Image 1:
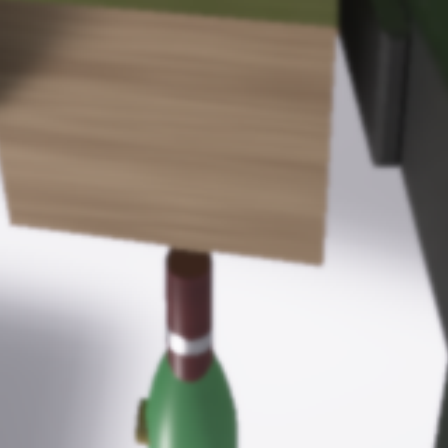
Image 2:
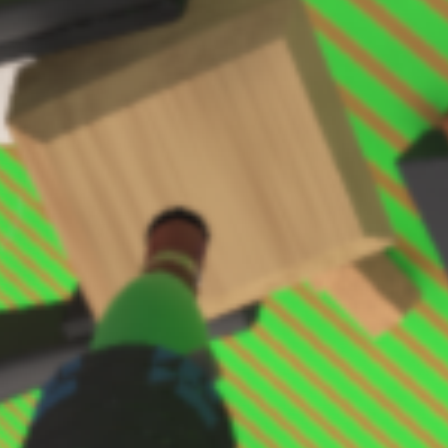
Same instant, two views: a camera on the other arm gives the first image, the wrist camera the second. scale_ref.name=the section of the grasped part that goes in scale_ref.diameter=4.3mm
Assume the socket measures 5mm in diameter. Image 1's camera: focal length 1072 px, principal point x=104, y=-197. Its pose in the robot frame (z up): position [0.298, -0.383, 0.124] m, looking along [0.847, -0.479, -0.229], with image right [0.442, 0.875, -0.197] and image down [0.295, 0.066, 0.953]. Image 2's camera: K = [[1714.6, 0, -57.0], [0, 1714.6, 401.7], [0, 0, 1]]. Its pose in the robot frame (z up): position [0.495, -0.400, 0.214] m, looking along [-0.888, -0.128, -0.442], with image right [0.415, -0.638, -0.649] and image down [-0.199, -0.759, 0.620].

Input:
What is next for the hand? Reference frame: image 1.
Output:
Tilt the grasped part's rear end 7° further from the camera, pivoting on its tip. Shift the grasped part 3.1 mm to the left. Then slide it straight in.
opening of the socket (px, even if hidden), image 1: x=146, y=164
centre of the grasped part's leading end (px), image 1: x=188, y=259
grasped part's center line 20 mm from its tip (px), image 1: x=192, y=423
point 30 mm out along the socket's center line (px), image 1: x=160, y=388
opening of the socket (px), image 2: x=177, y=237
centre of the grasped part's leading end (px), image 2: x=177, y=246
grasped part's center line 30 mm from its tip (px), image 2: x=137, y=420
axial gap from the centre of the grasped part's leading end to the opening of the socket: 12.0 mm
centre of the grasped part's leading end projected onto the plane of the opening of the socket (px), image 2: x=171, y=201
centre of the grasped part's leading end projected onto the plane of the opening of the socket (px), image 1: x=184, y=161
